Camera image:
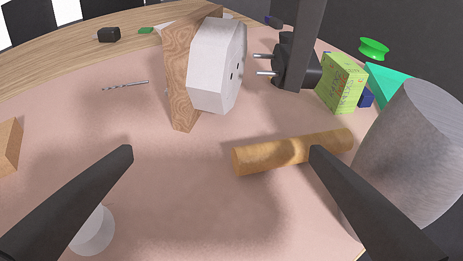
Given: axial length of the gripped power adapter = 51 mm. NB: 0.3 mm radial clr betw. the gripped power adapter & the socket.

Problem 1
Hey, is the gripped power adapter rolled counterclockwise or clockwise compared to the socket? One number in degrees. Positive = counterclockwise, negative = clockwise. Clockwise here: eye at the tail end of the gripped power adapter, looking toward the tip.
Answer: 19
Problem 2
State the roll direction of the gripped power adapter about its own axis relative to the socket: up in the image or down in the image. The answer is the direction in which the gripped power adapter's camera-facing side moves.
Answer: down
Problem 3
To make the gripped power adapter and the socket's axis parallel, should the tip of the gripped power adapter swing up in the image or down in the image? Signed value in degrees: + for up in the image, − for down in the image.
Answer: 9
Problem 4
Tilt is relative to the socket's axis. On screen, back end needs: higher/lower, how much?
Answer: Lower, 9°
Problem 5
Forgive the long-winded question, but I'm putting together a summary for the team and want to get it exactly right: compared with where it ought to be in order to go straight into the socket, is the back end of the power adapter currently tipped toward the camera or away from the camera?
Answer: Away
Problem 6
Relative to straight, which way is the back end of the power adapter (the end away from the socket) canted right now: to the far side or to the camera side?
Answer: Far side
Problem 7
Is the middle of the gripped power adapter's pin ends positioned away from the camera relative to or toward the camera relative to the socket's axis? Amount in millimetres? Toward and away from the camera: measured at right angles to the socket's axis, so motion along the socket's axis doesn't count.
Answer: Unclear from this view: somewhere between 17 mm toward and 0 mm. A closer look or another angle would help.
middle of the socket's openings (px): (234, 70)
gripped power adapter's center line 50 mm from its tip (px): (312, 67)
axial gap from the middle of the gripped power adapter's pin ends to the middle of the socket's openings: 15 mm
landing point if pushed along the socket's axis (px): (235, 60)
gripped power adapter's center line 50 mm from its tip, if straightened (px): (317, 77)
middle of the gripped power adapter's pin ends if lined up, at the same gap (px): (253, 74)
